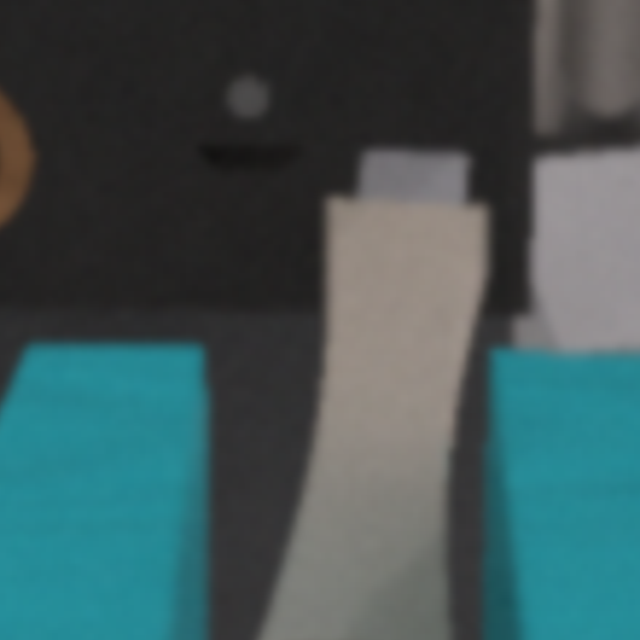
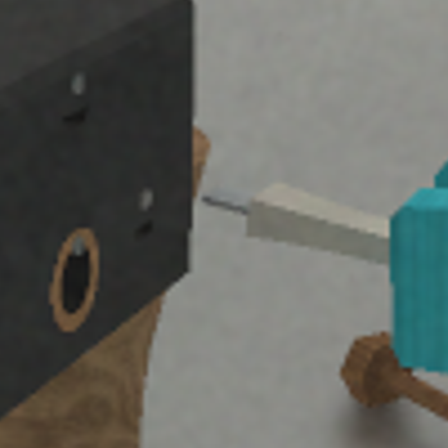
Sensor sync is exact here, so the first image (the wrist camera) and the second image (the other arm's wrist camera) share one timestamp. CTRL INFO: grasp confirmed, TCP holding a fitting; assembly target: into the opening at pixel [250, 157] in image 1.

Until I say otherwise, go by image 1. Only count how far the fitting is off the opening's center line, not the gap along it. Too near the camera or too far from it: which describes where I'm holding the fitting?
Too near the camera.

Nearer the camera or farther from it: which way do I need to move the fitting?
Farther from it.

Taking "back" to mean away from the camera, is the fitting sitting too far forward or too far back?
too far forward

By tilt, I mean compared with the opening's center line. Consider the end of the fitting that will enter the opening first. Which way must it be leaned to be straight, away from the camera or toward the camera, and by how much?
Away from the camera, 6°

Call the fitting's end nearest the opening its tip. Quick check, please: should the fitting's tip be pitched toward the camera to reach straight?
No

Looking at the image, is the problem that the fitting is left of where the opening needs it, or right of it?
It's right of it.

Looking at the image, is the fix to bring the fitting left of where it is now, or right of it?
The fix is to bring it left.

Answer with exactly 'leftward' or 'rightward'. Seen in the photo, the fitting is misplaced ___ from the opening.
rightward

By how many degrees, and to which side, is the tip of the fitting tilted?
3° to the right
